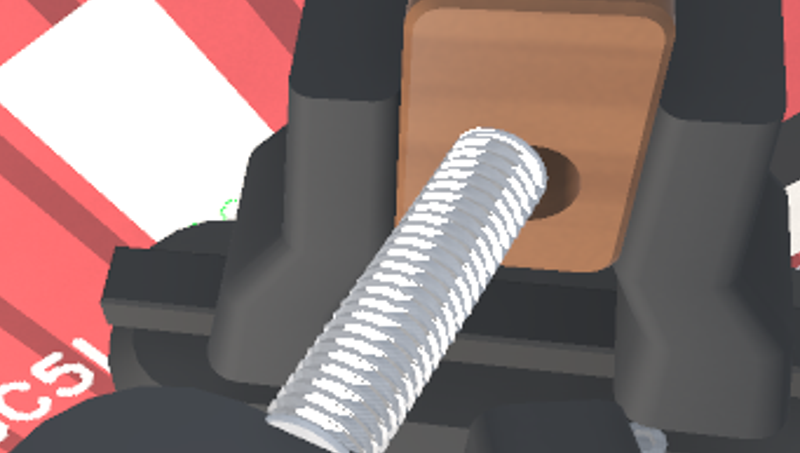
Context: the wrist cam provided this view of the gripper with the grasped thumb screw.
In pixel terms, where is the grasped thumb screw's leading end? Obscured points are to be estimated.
[500, 167]
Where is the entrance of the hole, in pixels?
[526, 184]
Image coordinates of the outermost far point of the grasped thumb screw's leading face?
[497, 203]
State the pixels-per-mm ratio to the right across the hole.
12.8
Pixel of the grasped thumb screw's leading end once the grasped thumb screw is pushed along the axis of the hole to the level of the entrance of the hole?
[502, 136]
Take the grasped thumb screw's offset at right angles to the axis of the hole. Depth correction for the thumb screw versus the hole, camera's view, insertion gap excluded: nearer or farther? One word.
farther
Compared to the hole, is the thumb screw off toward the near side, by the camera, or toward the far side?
Toward the near side, 5 mm.
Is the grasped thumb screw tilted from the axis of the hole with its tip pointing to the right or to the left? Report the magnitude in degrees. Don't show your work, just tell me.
20° right
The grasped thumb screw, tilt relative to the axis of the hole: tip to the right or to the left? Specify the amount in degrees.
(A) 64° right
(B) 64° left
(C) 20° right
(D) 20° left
C
